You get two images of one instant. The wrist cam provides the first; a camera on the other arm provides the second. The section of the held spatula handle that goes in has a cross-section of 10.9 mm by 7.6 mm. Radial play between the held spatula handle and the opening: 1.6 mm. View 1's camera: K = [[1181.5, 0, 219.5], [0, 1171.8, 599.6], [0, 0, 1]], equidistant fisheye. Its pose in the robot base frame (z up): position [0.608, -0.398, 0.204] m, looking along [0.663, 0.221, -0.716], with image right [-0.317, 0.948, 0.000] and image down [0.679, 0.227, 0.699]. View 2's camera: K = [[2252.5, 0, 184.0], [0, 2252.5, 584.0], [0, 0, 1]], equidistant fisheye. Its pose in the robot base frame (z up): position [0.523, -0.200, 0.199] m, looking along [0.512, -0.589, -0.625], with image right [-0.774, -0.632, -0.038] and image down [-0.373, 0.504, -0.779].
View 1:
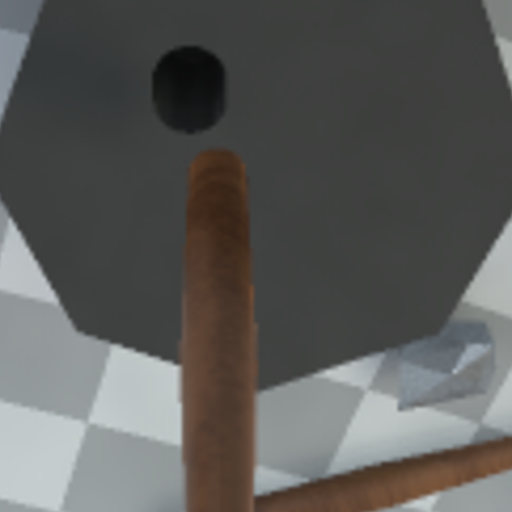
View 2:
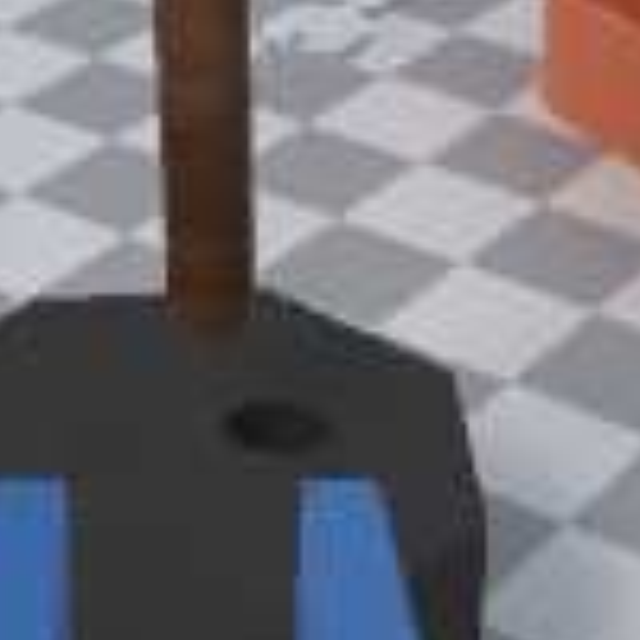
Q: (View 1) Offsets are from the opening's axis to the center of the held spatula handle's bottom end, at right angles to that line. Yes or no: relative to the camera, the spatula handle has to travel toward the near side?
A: Yes
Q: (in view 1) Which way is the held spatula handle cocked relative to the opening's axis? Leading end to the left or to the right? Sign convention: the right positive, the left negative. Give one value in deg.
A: 0
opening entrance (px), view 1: (189, 90)
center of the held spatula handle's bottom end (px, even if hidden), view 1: (217, 173)
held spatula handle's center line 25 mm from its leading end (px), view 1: (217, 255)
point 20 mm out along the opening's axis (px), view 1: (186, 139)
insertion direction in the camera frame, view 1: [0.00, -0.70, 0.72]
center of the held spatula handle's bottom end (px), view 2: (213, 324)
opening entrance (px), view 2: (277, 427)
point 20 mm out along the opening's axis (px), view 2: (275, 290)
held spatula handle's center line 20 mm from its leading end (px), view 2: (207, 179)
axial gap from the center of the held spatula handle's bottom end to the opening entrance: 16.3 mm
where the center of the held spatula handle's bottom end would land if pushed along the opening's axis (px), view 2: (217, 435)
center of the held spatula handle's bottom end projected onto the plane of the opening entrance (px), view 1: (217, 130)
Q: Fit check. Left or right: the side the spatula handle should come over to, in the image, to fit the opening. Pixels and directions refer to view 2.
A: Right
